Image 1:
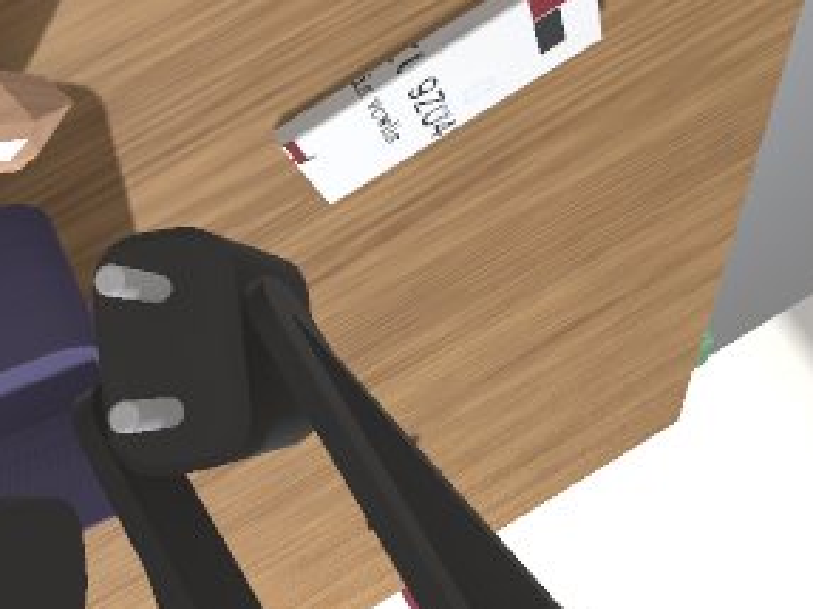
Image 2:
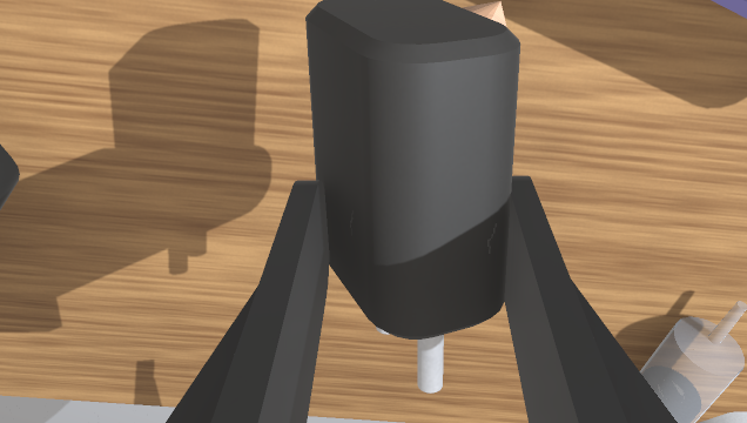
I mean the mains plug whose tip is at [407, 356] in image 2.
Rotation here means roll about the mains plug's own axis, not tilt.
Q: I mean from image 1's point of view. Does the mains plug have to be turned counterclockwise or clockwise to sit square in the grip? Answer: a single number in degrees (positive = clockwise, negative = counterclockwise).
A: -24
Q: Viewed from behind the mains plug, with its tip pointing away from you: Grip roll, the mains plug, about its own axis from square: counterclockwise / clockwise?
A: Counterclockwise
